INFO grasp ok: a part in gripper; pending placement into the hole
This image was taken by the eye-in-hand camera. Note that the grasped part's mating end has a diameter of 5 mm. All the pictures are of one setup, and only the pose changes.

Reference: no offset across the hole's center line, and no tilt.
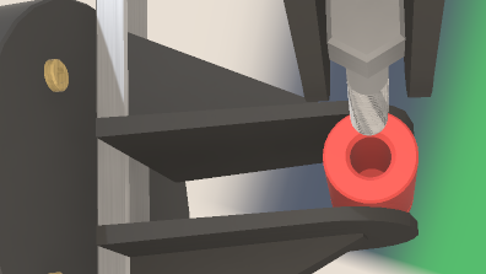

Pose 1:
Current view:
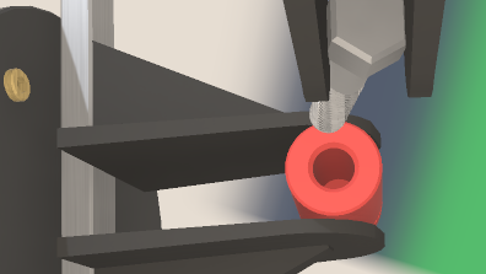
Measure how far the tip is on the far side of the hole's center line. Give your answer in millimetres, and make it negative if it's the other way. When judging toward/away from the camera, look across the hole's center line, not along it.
2
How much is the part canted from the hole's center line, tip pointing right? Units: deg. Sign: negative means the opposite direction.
-11
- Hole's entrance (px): (333, 167)
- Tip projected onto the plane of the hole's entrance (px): (333, 150)
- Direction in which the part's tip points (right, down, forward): [-0.18, 0.09, 0.98]

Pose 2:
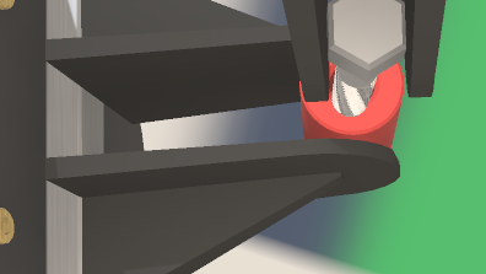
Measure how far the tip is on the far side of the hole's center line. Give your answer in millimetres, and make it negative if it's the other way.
-4
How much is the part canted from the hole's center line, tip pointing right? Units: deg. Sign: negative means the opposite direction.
-2
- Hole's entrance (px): (352, 82)
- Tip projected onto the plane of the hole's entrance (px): (349, 109)
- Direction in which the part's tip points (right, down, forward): [-0.07, 0.00, 1.00]

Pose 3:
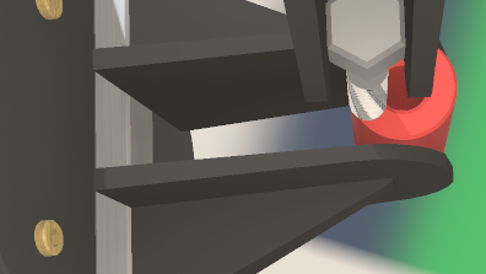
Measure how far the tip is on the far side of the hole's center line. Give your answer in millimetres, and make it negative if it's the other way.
-2
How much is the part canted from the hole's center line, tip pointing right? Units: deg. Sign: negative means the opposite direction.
0
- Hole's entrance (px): (403, 86)
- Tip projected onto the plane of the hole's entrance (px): (368, 103)
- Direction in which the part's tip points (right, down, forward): [0.01, 0.02, 1.00]

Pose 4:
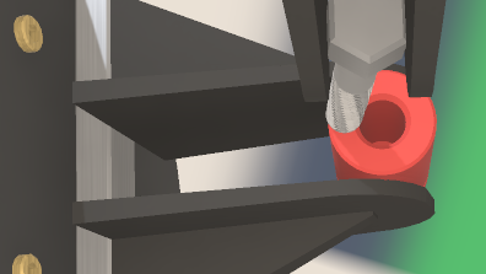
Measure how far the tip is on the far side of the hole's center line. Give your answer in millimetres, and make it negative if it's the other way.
1
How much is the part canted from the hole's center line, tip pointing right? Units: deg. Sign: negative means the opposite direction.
-7
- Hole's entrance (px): (382, 121)
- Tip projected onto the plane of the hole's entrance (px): (344, 116)
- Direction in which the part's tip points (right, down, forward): [-0.10, 0.09, 0.99]

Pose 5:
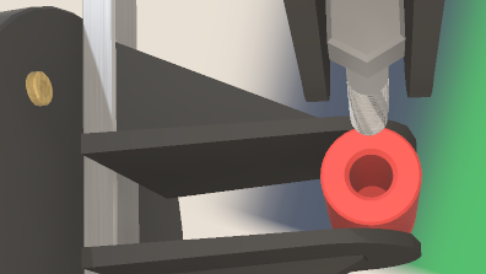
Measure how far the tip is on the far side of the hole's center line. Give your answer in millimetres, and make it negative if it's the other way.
5
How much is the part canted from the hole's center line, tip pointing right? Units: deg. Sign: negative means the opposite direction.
0
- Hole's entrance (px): (371, 174)
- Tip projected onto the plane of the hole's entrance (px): (370, 140)
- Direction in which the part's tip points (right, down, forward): [0.02, 0.11, 0.99]

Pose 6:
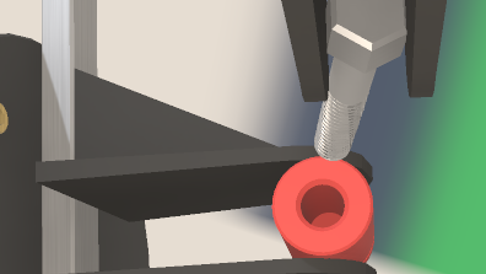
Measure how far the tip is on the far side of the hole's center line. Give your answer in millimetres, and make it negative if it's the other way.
5
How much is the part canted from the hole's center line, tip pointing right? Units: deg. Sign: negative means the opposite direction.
-12
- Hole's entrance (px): (322, 204)
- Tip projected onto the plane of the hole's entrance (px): (336, 167)
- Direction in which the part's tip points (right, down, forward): [-0.16, 0.26, 0.95]
